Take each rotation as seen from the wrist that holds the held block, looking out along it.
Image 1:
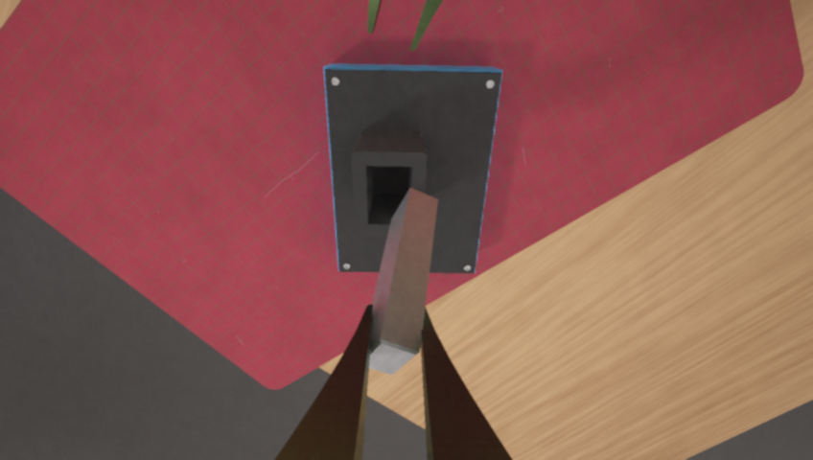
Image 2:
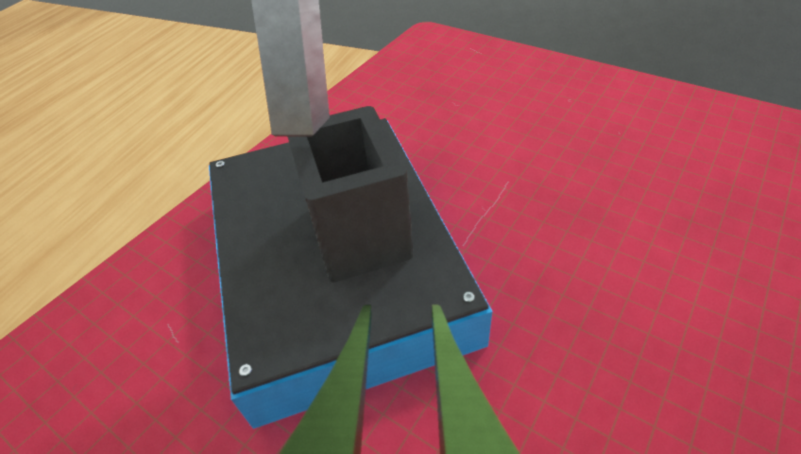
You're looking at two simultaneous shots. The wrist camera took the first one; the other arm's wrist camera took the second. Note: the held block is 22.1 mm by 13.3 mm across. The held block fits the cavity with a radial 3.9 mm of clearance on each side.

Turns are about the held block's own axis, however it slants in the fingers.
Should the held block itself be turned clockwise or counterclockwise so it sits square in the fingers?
Counterclockwise
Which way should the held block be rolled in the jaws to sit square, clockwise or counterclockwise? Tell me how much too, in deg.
Counterclockwise, 23 degrees
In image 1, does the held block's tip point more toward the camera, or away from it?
Away
